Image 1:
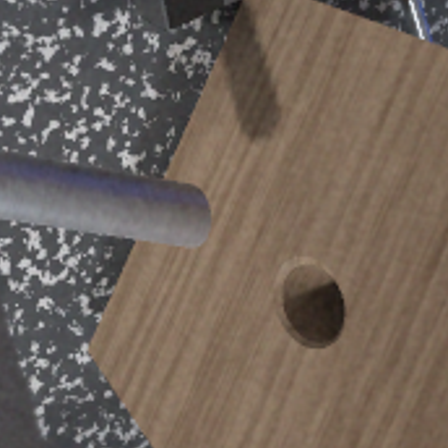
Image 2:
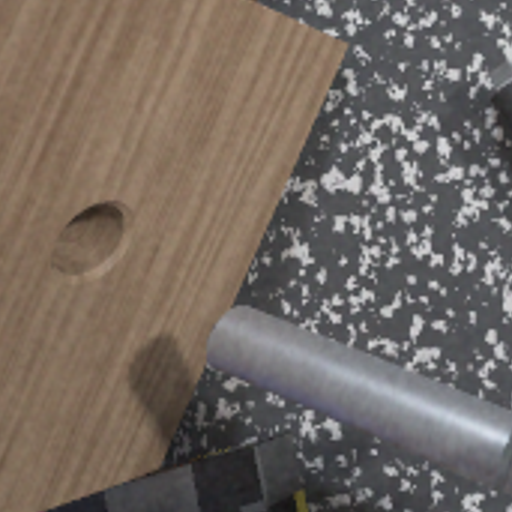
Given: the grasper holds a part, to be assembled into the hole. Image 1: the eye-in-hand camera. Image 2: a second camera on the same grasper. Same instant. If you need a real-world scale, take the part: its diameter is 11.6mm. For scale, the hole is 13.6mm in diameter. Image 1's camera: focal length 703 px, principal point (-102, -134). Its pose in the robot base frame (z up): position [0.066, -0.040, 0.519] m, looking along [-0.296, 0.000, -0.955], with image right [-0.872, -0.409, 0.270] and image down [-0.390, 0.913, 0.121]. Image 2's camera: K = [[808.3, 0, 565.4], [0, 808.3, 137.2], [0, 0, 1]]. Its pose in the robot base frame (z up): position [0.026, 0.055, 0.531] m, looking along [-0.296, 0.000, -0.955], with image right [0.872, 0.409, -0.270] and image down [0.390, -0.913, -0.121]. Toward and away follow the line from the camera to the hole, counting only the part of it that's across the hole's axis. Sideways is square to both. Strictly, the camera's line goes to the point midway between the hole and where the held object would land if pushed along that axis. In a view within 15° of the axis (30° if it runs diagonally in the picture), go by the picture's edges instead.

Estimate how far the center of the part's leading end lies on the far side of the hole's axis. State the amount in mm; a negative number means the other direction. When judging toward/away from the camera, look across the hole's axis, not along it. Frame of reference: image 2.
10.6
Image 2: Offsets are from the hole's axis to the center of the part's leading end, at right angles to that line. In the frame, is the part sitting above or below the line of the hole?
Below
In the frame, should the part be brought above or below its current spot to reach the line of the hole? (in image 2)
Above
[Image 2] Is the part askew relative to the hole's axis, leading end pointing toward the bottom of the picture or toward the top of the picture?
Down
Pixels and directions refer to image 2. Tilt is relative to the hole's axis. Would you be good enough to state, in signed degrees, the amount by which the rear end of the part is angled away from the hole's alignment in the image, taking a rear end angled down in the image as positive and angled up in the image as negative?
-7°
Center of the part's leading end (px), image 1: (194, 215)
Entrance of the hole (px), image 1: (308, 301)
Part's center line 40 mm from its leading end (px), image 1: (19, 186)
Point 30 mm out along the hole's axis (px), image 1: (195, 267)
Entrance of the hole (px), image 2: (94, 242)
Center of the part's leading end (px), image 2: (225, 334)
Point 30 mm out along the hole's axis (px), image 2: (224, 321)
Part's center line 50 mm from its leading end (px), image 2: (482, 440)
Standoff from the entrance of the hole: 25.3 mm
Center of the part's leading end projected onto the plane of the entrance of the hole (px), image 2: (122, 271)
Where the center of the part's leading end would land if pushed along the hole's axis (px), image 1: (283, 245)
